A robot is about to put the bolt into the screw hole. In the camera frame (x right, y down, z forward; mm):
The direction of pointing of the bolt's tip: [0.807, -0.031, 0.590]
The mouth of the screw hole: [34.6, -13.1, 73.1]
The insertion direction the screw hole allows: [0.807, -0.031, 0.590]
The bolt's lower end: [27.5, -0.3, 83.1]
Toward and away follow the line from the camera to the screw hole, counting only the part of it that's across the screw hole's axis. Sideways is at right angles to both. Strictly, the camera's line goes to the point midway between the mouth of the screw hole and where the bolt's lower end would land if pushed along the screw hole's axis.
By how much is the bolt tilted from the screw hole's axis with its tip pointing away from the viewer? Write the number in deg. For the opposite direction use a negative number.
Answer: 0
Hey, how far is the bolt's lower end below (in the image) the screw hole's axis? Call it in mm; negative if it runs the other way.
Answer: 13.9
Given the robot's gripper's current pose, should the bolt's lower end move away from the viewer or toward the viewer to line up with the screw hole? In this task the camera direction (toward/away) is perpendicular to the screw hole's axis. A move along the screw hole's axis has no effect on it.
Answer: Toward
